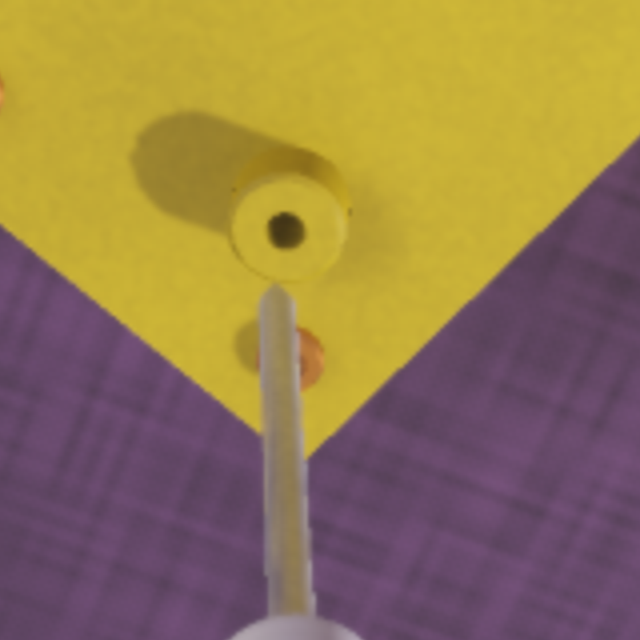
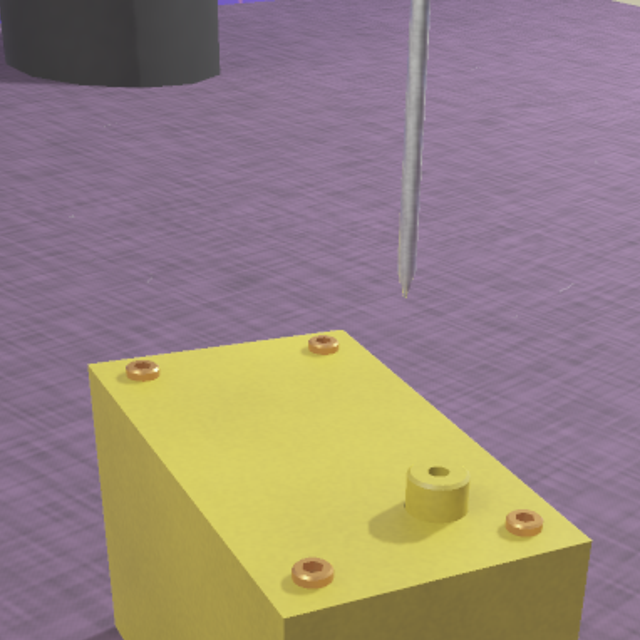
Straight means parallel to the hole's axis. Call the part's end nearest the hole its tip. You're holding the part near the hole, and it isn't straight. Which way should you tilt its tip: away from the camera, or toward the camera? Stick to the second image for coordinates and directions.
away

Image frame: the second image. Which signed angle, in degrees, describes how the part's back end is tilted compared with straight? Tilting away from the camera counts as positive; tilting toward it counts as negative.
+5°

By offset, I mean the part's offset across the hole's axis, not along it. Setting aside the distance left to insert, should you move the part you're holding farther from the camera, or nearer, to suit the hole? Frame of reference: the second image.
Nearer

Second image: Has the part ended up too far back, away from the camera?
Yes

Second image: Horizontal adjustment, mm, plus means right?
5 mm

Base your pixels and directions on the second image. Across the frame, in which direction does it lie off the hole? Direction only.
left

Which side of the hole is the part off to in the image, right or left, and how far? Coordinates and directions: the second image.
Left, 5 mm
